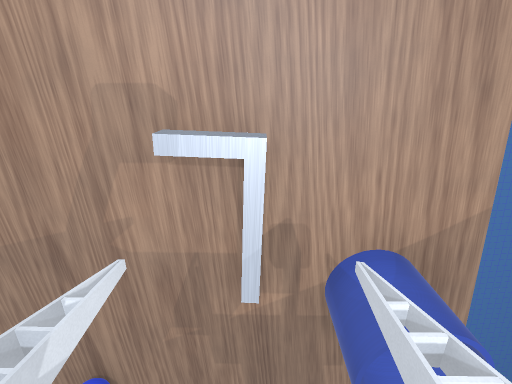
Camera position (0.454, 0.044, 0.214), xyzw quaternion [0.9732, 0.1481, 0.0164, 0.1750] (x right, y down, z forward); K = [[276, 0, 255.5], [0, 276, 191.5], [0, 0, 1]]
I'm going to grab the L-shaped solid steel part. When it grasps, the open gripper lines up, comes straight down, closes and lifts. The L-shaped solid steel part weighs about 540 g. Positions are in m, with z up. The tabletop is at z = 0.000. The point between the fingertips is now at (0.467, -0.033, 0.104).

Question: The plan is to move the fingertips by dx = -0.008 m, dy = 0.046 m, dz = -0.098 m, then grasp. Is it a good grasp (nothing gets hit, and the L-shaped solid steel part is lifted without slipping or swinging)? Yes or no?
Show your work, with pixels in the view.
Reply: Open fingertips: (184, 134) and (329, 134)
Their height above the table: 0.007 m
Way in: a finger hits the L-shaped solid steel part at (176, 141).
Answer: No
